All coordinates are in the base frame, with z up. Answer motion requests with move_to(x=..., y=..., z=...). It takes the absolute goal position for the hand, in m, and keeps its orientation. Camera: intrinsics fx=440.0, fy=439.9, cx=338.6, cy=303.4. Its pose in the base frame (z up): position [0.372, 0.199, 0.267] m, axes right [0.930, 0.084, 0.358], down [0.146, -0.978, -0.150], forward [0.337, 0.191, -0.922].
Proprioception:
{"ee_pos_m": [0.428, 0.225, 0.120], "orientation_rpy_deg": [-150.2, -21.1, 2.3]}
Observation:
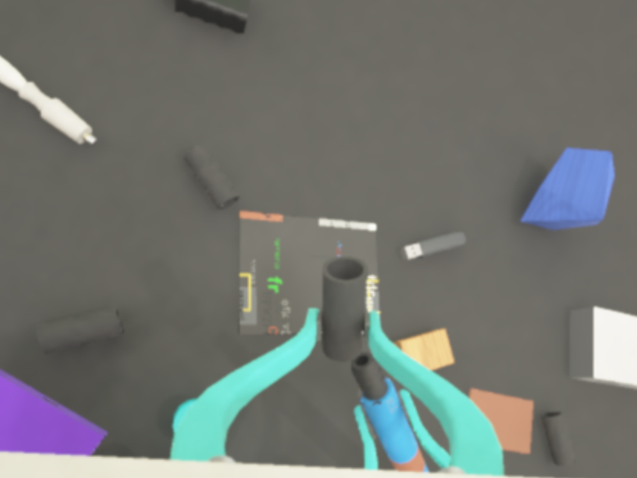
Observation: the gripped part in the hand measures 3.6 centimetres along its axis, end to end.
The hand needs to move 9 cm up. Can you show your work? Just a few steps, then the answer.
Now at [0.428, 0.225, 0.120]
Move by [0.000, 0.000, 0.090]
x: 0.428 + 0.000 = 0.428
y: 0.225 + 0.000 = 0.225
z: 0.120 + 0.090 = 0.210
Answer: move_to(x=0.428, y=0.225, z=0.210)
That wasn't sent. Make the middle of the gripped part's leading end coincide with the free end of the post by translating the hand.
move_to(x=0.440, y=0.222, z=0.113)
